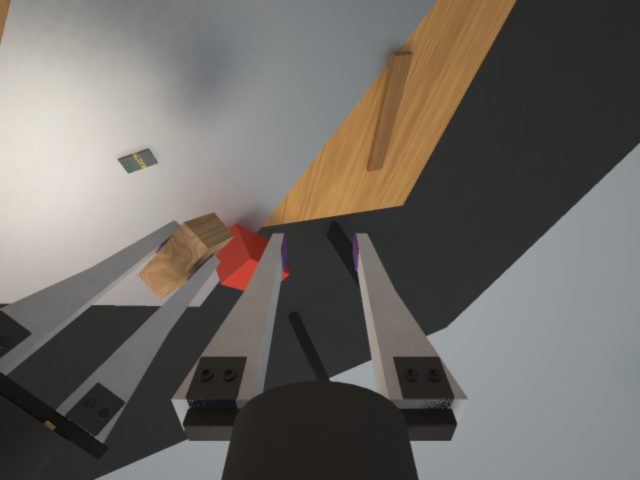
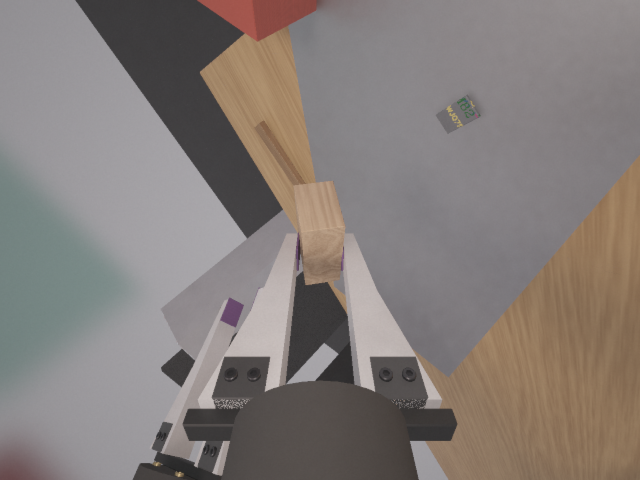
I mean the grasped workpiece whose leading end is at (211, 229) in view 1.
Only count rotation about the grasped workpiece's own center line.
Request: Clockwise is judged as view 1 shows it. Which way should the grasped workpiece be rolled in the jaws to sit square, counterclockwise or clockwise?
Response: Counterclockwise
